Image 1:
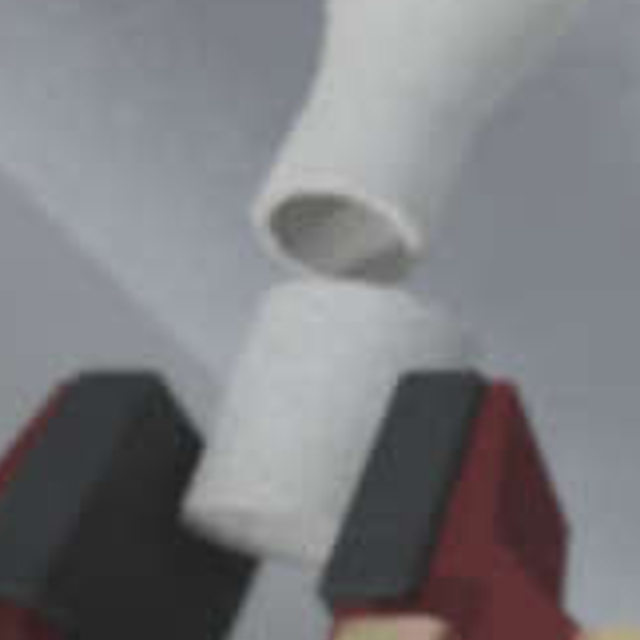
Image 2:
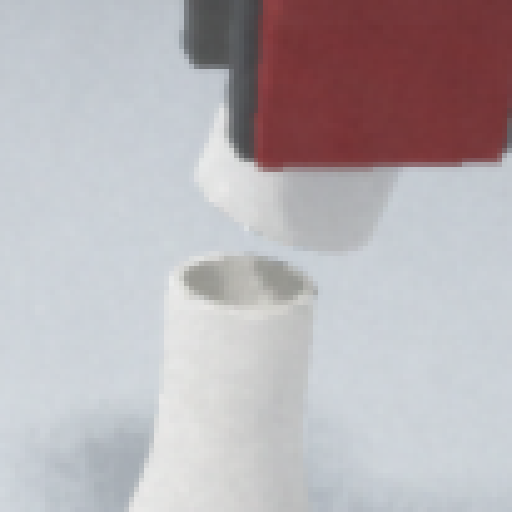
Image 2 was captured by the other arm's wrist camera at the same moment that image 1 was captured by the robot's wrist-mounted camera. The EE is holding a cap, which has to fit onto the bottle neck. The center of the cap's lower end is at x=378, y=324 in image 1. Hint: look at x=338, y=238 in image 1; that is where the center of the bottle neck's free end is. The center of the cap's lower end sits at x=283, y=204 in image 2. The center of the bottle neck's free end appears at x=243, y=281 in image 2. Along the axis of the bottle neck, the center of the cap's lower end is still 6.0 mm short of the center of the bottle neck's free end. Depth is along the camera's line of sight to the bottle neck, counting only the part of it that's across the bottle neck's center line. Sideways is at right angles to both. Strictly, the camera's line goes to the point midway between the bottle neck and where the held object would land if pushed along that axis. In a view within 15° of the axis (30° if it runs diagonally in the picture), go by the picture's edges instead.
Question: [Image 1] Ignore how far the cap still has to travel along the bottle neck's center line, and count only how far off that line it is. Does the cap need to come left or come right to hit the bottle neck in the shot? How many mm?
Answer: Left, 5 mm

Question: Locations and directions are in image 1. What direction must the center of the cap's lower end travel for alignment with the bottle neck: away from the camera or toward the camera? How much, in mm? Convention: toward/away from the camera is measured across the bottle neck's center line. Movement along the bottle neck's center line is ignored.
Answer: Toward, 1 mm

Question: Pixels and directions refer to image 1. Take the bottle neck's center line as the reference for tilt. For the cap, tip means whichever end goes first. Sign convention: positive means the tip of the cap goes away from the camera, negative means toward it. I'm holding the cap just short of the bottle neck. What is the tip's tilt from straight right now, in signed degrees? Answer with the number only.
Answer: -15

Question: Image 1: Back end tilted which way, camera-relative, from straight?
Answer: Away from the camera.
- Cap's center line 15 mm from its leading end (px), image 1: x=316, y=501
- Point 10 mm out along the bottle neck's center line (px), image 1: x=297, y=332
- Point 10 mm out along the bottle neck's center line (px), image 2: x=252, y=180
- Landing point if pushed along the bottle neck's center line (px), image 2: x=278, y=264
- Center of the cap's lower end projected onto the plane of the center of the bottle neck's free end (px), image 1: x=399, y=269
